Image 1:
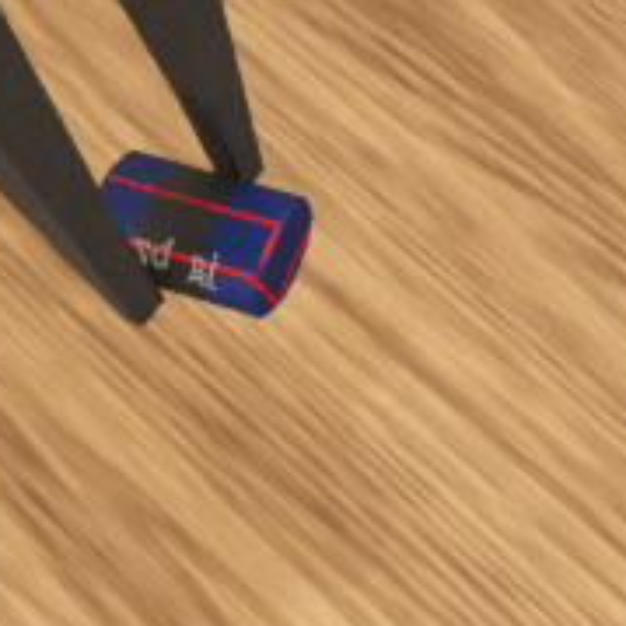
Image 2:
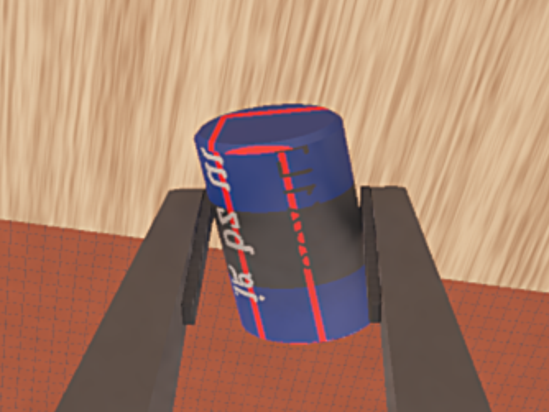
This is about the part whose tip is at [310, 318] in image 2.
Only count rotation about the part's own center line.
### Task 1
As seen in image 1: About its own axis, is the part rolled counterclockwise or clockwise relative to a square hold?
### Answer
Counterclockwise

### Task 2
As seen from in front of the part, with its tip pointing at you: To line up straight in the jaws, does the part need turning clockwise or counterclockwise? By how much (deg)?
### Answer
Clockwise, 9°

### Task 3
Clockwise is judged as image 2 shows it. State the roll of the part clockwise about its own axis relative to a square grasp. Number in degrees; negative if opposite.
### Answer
+9

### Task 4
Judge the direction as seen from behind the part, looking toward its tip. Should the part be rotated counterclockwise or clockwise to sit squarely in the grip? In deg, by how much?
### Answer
Counterclockwise, 9°
